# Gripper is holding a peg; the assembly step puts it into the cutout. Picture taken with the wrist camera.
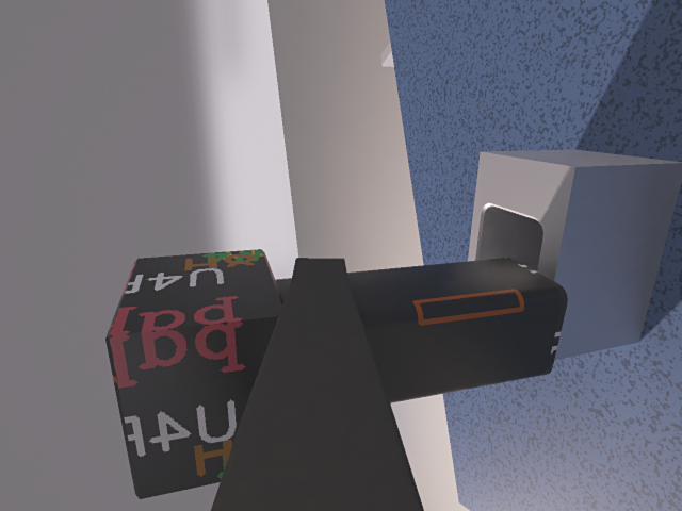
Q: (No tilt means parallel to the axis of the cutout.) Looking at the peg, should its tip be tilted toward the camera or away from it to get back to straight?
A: away
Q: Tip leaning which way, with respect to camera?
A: Toward the camera.
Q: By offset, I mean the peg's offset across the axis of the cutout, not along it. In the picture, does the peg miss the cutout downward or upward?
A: It misses downward in the picture.
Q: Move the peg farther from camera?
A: Yes
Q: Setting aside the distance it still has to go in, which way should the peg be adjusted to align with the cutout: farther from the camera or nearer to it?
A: Farther
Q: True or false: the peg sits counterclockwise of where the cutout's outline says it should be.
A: False.
